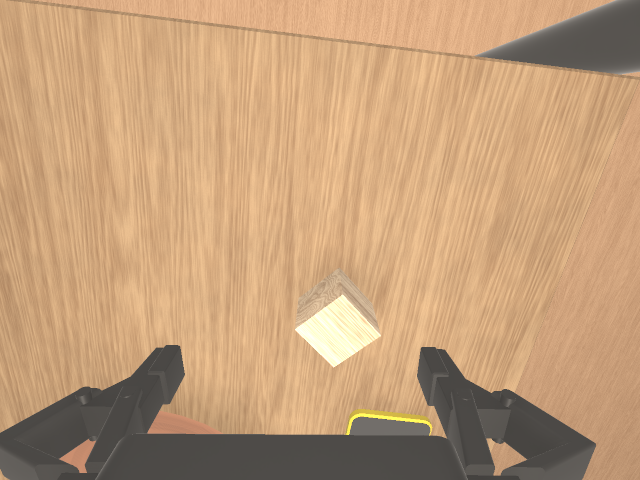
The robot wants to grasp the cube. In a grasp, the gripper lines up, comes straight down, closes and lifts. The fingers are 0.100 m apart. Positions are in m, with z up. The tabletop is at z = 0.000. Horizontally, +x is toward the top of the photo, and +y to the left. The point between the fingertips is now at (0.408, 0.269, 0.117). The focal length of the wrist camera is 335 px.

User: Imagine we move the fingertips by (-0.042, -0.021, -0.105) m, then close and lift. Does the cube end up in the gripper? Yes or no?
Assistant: Yes

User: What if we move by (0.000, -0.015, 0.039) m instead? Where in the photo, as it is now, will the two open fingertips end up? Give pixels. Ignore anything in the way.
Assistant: (182, 445) and (499, 447)

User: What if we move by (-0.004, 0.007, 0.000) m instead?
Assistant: (168, 368) and (400, 370)

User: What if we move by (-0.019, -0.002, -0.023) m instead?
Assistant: (209, 360) and (406, 361)

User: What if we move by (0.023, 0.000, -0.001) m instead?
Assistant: (175, 312) and (423, 314)

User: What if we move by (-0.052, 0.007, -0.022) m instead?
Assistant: (198, 410) and (383, 411)

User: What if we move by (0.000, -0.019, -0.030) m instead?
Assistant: (243, 320) and (439, 321)

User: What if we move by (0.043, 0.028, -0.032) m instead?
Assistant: (136, 240) and (349, 241)

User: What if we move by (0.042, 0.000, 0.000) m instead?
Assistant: (167, 270) and (429, 272)
